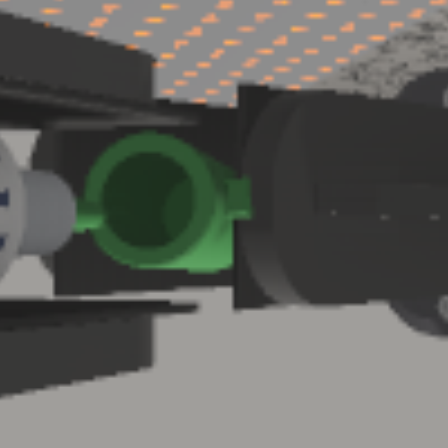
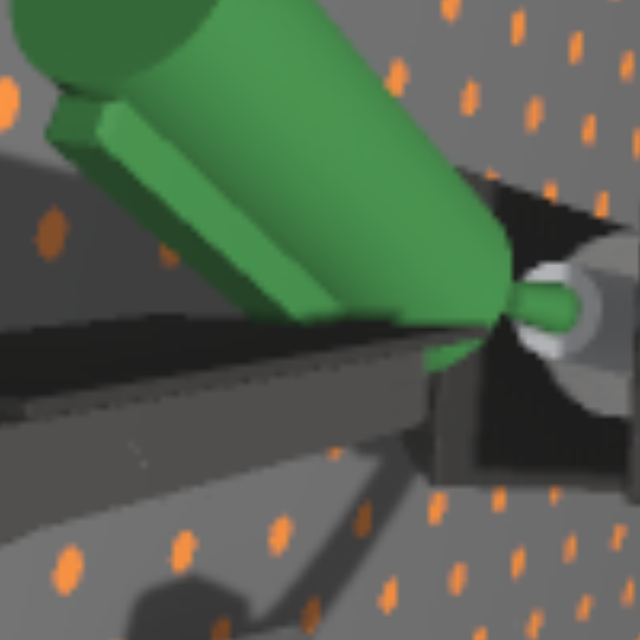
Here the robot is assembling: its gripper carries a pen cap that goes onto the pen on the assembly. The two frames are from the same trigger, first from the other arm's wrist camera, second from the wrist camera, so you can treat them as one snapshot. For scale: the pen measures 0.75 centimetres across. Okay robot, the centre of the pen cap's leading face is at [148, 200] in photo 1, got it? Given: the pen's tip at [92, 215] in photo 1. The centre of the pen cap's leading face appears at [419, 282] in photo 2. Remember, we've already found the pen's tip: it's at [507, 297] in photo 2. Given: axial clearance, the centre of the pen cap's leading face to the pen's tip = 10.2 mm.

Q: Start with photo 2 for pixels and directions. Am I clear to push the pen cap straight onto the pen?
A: No. Tilt the pen cap's back end 17° toward the bottom of the picture, pivoting on its leading end. Shift the pen cap 1.5 mm to the near side. Then guide it straight on.
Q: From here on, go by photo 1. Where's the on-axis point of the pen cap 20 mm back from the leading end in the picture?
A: [183, 210]
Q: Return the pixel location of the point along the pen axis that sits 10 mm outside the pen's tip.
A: [146, 216]
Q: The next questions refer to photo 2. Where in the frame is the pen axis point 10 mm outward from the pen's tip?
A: [443, 282]
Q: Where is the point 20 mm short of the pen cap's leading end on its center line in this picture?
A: [284, 142]
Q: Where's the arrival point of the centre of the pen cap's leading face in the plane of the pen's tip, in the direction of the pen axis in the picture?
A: [486, 298]
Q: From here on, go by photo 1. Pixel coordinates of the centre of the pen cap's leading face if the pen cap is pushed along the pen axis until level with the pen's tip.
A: [94, 197]
